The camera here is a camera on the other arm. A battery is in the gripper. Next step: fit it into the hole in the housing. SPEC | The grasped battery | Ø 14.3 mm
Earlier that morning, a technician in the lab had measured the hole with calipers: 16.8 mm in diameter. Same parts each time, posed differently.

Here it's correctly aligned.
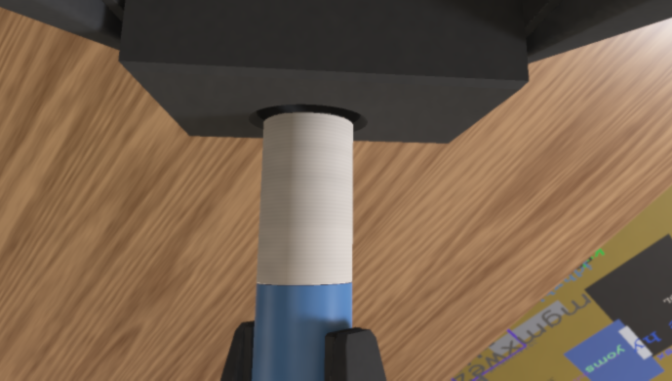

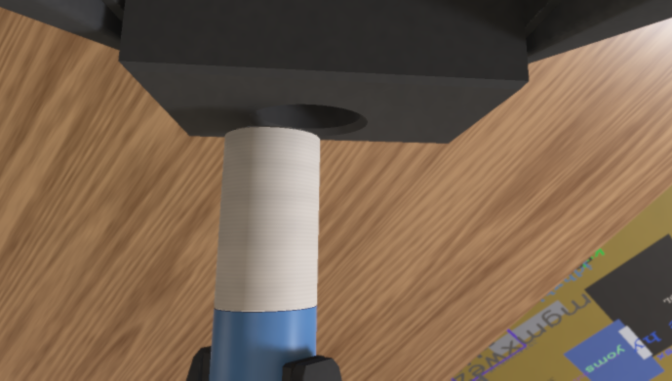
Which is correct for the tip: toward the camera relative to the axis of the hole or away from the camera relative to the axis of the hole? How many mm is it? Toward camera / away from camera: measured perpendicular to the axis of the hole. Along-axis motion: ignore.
Toward, 2.4 mm

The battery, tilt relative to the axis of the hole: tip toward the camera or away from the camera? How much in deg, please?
0 degrees
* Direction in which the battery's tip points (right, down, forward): [0.00, -0.98, 0.22]
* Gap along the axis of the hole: 3.2 mm

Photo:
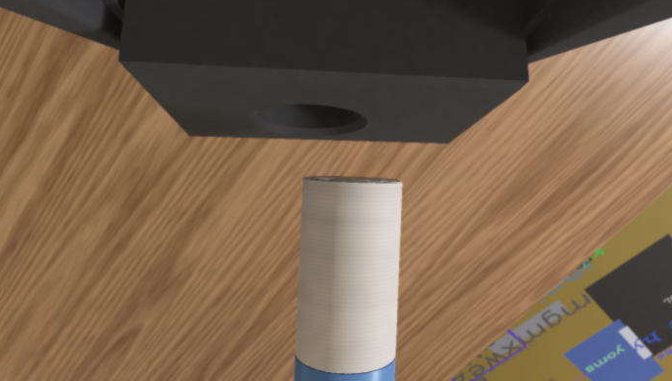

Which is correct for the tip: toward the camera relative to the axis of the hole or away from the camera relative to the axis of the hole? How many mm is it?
Toward, 7.0 mm

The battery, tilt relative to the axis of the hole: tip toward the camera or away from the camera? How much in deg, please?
Toward, 11 degrees
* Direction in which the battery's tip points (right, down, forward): [0.04, -1.00, 0.03]
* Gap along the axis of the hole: 10.1 mm

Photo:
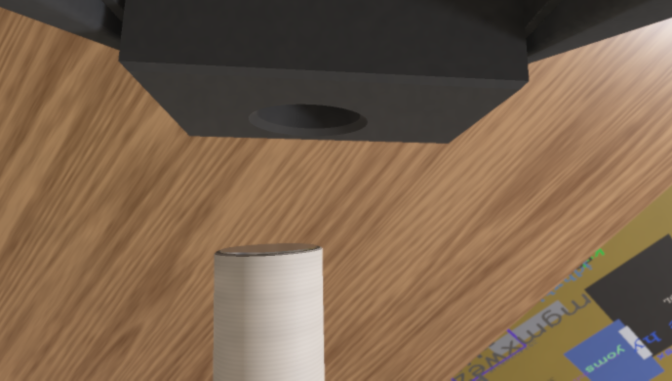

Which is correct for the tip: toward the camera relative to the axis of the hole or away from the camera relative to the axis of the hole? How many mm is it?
Toward, 7.5 mm

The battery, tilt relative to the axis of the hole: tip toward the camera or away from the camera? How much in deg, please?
Toward, 6 degrees
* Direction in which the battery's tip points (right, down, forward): [-0.03, -0.99, 0.11]
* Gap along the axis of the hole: 20.0 mm

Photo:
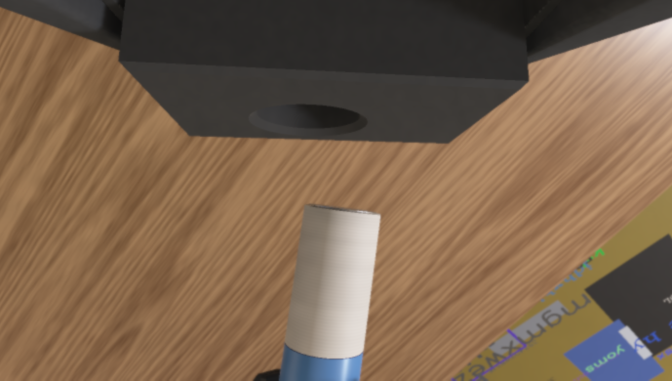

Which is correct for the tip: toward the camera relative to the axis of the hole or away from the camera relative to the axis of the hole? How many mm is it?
Away, 14.4 mm

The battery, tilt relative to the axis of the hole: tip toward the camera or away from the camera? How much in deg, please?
Toward, 7 degrees
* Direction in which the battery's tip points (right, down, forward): [0.13, -0.99, 0.11]
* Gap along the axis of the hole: 12.5 mm
